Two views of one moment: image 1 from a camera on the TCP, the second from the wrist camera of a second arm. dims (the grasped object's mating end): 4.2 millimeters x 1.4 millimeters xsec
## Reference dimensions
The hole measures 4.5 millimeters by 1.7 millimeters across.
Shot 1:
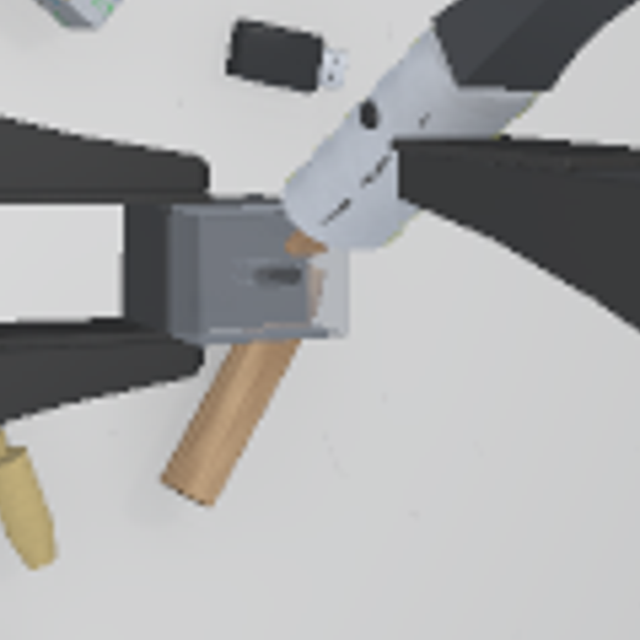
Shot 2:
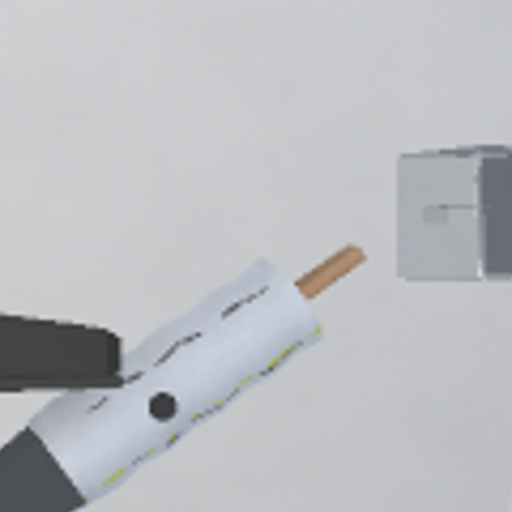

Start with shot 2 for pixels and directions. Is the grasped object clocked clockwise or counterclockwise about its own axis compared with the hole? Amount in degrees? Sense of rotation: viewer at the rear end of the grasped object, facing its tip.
Can't tell exactly from this view: somewhere between 21° clockwise and 8° counterclockwise. I'd look again from closer, or from another side.
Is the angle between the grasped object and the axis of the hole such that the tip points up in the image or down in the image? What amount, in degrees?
up, 34°
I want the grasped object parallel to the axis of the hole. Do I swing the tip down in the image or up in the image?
down
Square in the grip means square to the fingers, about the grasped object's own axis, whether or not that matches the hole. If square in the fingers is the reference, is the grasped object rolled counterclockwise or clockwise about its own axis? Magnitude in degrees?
Can't tell exactly from this view: somewhere between 20° clockwise and 8° counterclockwise. I'd look again from closer, or from another side.
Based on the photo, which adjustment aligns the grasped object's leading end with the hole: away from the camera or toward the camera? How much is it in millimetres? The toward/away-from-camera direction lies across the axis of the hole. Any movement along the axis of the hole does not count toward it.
away, 1 mm
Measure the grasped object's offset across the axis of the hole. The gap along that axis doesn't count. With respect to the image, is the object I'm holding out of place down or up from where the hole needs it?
down
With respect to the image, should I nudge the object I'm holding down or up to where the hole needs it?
up
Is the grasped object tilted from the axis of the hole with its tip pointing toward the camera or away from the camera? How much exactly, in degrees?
toward, 11°
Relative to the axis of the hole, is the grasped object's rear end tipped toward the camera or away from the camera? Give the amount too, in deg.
away, 11°
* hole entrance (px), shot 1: (278, 276)
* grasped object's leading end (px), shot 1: (305, 247)
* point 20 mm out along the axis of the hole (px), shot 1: (373, 300)
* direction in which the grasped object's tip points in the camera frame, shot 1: [-0.55, 0.55, 0.64]
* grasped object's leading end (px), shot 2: (356, 252)
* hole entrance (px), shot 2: (435, 214)
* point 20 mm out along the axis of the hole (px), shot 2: (223, 214)
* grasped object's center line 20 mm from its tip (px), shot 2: (155, 394)
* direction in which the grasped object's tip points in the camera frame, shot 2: [0.74, -0.55, 0.38]
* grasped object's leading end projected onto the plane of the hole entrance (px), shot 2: (441, 251)
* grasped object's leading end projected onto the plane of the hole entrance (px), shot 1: (267, 239)
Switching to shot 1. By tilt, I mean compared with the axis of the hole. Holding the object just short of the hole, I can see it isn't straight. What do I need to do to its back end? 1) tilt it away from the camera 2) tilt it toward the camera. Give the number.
2
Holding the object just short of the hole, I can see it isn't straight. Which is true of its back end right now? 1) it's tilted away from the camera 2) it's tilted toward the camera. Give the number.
1
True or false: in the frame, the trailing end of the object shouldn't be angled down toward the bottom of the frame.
False
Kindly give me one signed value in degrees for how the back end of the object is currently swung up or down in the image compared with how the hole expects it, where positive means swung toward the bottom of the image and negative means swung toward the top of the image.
-35°
